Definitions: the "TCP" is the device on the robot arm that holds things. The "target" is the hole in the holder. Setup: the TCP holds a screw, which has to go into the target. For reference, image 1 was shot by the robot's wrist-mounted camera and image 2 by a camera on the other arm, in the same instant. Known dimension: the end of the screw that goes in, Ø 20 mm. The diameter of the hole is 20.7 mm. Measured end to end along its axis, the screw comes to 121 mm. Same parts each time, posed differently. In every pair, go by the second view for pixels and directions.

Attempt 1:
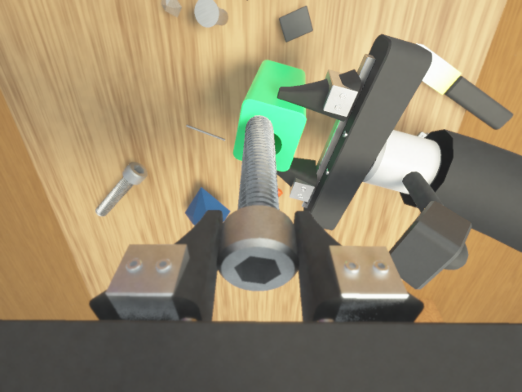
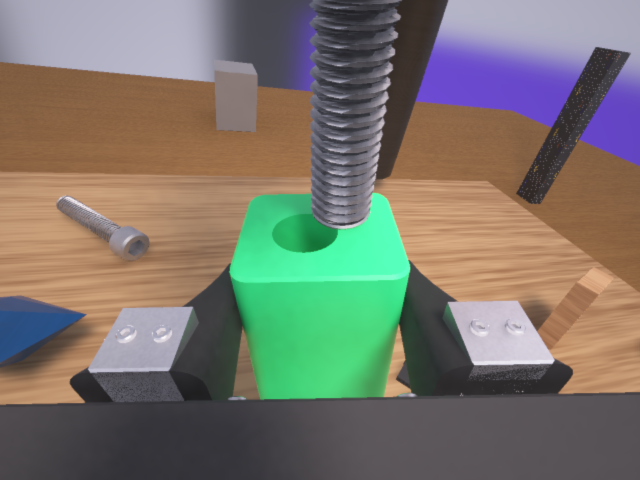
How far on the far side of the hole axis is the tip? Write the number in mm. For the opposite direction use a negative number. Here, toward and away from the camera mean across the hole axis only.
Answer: 10
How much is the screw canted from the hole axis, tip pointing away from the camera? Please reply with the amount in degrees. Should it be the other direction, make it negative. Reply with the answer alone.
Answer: 7
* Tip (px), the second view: [340, 211]
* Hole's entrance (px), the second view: [305, 231]

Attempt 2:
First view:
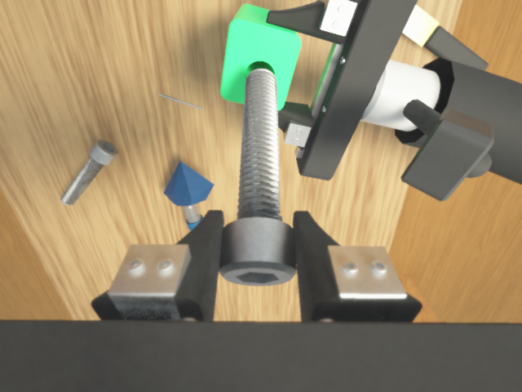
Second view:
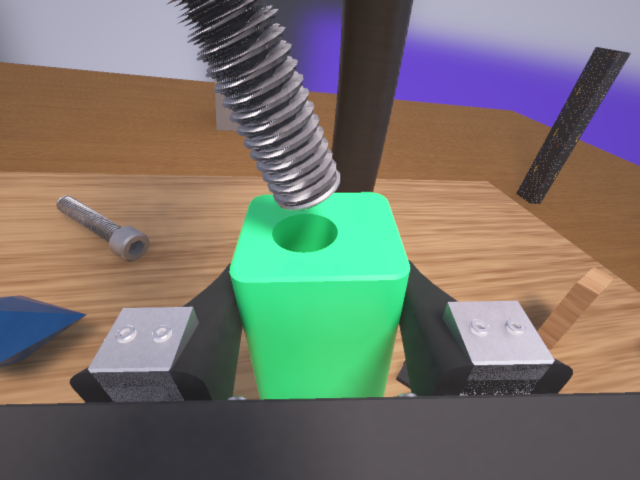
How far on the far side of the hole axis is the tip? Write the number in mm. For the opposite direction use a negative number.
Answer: -1
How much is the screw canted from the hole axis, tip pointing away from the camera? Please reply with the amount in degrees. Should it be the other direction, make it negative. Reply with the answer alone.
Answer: 3
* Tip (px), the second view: [308, 190]
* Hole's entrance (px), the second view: [305, 231]
